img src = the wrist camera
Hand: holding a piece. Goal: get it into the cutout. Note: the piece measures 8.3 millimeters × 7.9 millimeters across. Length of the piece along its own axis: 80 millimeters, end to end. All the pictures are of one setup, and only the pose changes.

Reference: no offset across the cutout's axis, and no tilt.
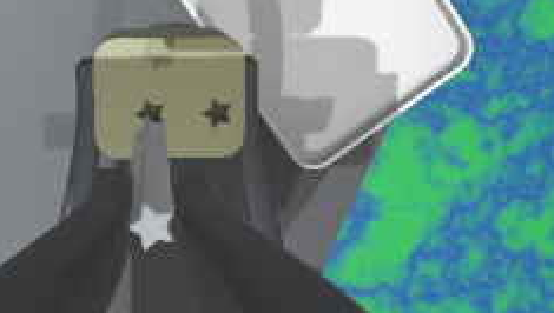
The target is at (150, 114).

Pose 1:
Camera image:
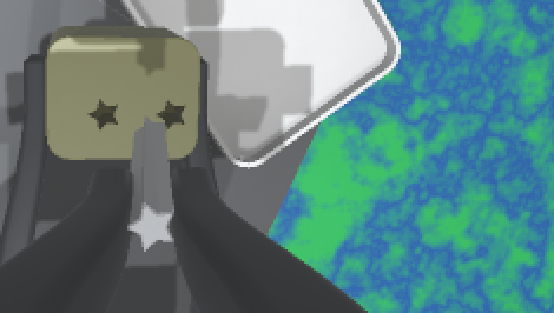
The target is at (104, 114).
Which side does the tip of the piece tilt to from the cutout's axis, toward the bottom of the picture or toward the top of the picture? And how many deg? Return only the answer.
Down, 1°
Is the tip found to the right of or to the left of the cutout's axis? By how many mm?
Right, 11.0 mm
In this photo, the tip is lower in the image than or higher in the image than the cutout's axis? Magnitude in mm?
Lower, 0.2 mm
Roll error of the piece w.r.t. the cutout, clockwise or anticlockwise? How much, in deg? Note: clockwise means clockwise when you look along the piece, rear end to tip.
Anticlockwise, 2°
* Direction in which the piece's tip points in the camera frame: [0.01, -0.20, 0.98]

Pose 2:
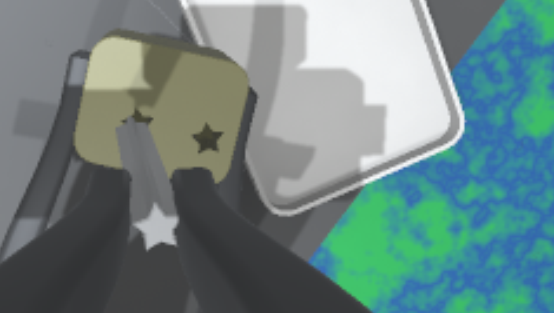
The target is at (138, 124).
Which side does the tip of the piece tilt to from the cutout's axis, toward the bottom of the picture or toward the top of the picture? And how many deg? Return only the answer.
Up, 1°
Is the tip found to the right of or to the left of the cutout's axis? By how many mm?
Left, 1.5 mm
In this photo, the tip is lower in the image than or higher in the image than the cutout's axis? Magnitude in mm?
Higher, 0.6 mm
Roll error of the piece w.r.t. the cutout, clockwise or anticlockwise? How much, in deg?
Anticlockwise, 2°
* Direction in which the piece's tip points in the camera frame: [-0.06, -0.21, 0.98]

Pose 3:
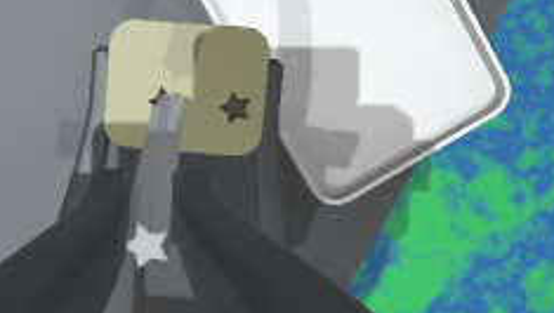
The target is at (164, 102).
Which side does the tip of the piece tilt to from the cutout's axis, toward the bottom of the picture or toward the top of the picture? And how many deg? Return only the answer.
Up, 11°
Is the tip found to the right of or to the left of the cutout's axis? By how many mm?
Right, 1.6 mm
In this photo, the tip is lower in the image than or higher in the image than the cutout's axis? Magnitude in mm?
Higher, 0.4 mm
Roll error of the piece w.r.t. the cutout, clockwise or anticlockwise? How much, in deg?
Anticlockwise, 4°
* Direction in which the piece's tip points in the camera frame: [0.09, -0.32, 0.94]

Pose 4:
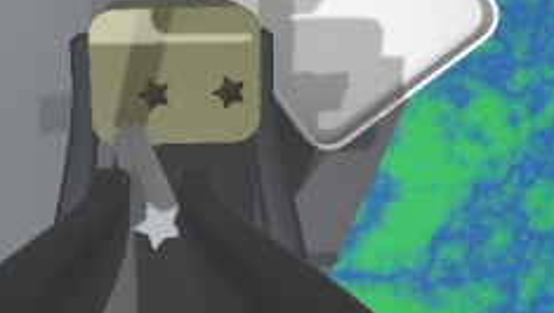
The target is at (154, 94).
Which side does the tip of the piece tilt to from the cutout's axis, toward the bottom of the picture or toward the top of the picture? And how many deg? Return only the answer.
Down, 2°
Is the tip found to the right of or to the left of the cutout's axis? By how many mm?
Left, 6.7 mm
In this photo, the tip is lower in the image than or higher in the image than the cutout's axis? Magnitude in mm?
Lower, 9.9 mm
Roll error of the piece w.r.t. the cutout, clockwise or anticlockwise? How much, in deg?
Anticlockwise, 6°
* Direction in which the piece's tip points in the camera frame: [-0.07, -0.19, 0.98]

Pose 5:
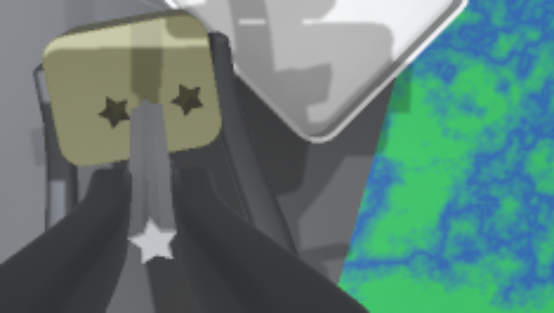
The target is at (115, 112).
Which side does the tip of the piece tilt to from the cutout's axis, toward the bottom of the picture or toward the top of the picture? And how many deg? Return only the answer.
Up, 6°
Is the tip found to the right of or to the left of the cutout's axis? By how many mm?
Right, 8.5 mm
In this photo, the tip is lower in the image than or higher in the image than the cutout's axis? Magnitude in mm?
Higher, 1.2 mm
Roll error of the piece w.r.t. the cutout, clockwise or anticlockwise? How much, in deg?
Clockwise, 18°
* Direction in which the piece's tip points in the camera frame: [0.00, -0.30, 0.95]
